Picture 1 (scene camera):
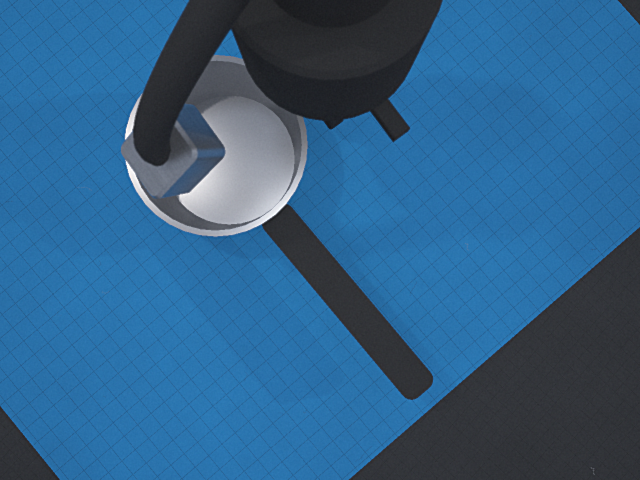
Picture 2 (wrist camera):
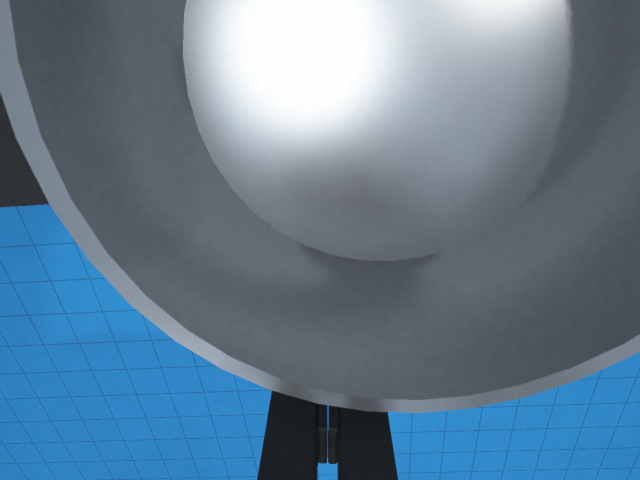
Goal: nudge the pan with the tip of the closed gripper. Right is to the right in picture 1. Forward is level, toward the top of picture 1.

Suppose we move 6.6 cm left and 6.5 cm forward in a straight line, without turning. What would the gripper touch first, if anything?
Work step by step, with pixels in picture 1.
Path of the gripper's tip: (325, 110) to (228, 17)
Height above the table: 1.2 cm to 1.2 cm
Nothing is in the way.
Answer: Nothing
